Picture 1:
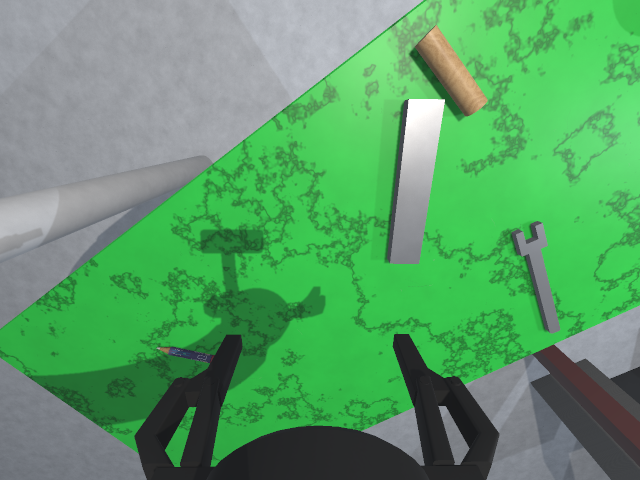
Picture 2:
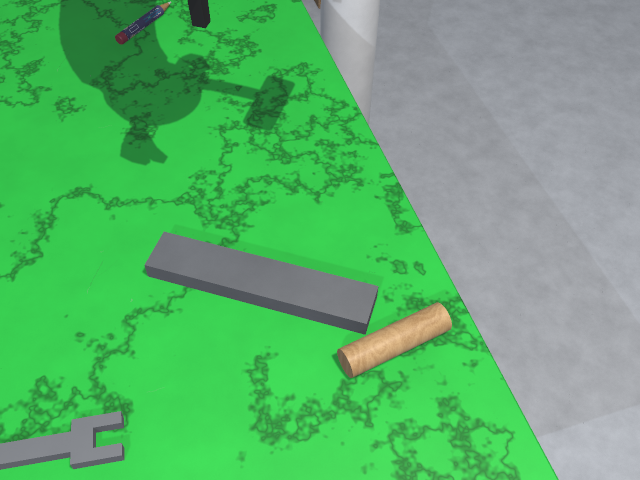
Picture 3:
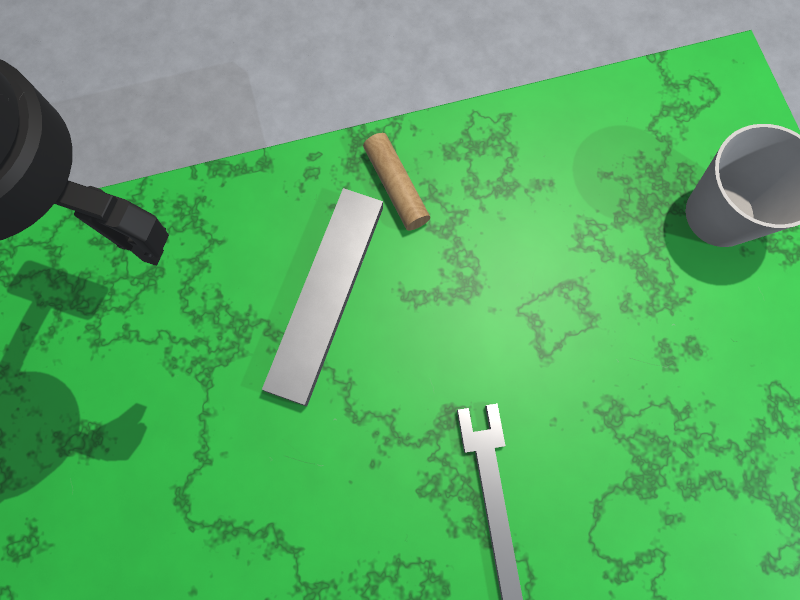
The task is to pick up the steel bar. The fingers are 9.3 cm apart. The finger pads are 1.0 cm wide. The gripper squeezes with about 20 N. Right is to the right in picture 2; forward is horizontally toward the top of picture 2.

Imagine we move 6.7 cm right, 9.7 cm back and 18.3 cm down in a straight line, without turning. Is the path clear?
Yes.
